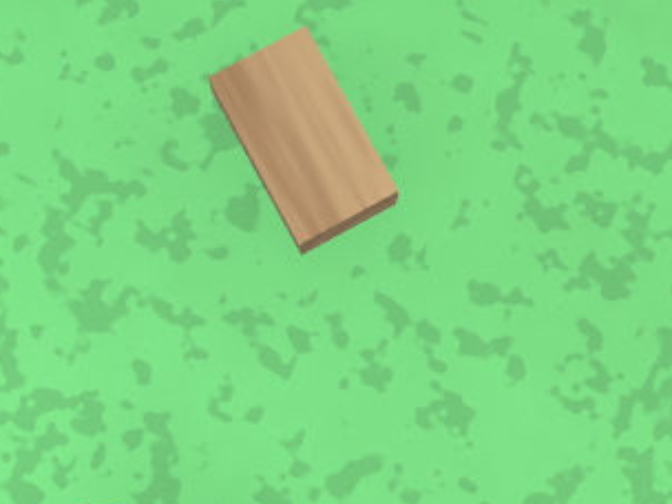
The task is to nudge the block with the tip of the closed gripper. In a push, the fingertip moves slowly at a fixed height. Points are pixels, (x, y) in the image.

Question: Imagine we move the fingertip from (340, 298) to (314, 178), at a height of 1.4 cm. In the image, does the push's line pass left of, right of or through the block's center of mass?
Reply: Through it

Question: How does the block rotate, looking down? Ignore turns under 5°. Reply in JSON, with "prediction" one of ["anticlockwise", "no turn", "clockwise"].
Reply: {"prediction": "no turn"}
